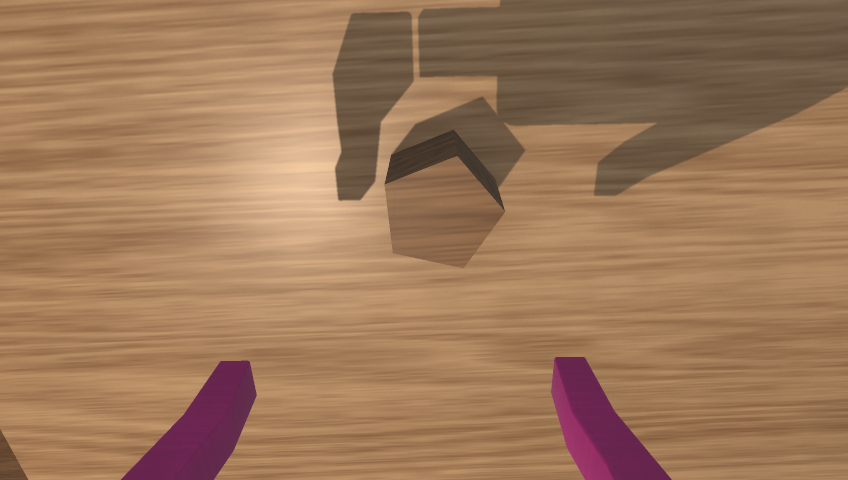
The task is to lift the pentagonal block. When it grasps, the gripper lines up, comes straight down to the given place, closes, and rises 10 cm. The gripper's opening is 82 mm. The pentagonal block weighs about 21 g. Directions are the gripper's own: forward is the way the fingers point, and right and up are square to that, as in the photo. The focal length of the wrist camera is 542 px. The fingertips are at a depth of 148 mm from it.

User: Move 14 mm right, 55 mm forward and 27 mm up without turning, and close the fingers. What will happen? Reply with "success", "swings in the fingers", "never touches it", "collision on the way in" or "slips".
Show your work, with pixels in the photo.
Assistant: Open fingertips: (327, 208) and (567, 204)
Their height above the table: 25 mm
Way in: clear.
The fingers overlap it by 7 mm from their tips.
Width at the pads: 38 mm
Once gripped, the pads press on it head-on.
Weight: about 21 g
Center of mass: (439, 198), 1 mm horizontally from the middle of where it's gripped
The pads can hold that.
Answer: success
